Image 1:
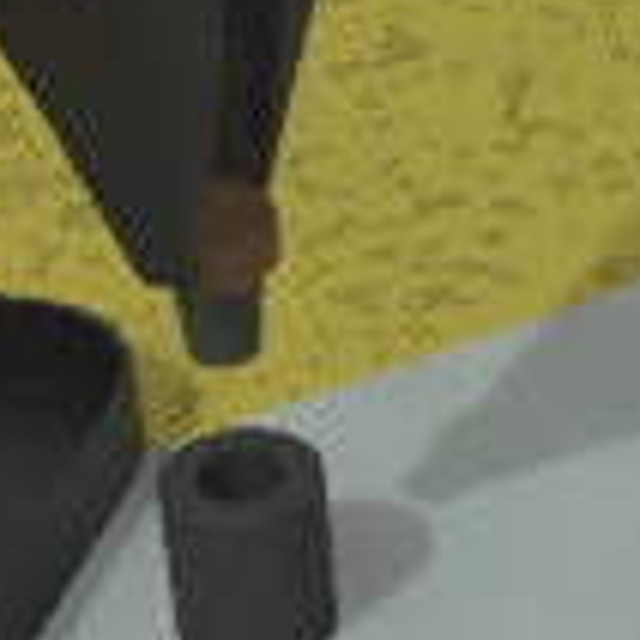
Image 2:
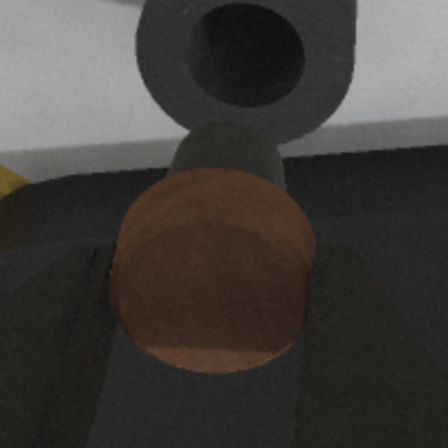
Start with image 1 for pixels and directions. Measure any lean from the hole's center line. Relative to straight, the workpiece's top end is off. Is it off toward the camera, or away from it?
toward
